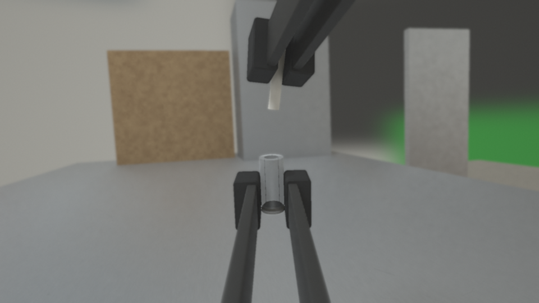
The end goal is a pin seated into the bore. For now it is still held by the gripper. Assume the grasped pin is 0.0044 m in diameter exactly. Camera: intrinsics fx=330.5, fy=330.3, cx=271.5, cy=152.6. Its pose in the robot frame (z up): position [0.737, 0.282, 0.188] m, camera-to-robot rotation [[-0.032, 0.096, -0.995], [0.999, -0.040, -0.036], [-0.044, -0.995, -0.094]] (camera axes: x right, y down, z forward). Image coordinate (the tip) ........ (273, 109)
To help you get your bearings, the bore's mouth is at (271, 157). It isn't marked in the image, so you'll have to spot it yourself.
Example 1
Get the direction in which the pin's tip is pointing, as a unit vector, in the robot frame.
[-0.14, -0.16, -0.98]
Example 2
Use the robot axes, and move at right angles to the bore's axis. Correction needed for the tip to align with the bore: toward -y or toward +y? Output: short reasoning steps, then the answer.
Move to the right ≈ -1.6 mm, along [-0.03, 1.00, -0.01]
Move further from the camera ≈ -5.1 mm, along [-0.99, -0.03, 0.15]
y: -1.6 × 1.0 + -5.1 × -0.03 = -1.4 mm
So: -y
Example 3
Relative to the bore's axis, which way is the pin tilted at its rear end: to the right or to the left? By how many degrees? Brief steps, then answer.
Tip at (273, 109)
10 mm back along its center line: (276, 84)
If it were straight, that would be at (272, 84)
The difference has a component of 3.6 px to the right
At about 2.51 px/mm, that's 3.6 / 2.51 = 1.4 mm
Its rear end leans asin(1.4 / 10) = 8° that way, so its tip points to the left
So: right, 8°
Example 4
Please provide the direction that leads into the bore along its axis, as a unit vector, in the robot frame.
[-0.15, -0.01, -0.99]
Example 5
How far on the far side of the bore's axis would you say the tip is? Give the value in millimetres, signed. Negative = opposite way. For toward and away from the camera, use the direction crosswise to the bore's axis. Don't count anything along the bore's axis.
5.1
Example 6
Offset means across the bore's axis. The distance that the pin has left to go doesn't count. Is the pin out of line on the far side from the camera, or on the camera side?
On the far side from the camera, 5.1 mm.
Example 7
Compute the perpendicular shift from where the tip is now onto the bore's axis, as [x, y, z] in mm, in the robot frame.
[5.1, -1.4, -0.7]
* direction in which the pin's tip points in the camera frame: [-0.11, 0.97, 0.23]
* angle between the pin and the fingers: 68°
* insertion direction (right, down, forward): [0.03, 0.97, 0.24]
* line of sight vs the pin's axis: 84°
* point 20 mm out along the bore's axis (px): (269, 107)
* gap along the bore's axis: 18.7 mm
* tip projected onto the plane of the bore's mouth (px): (274, 153)
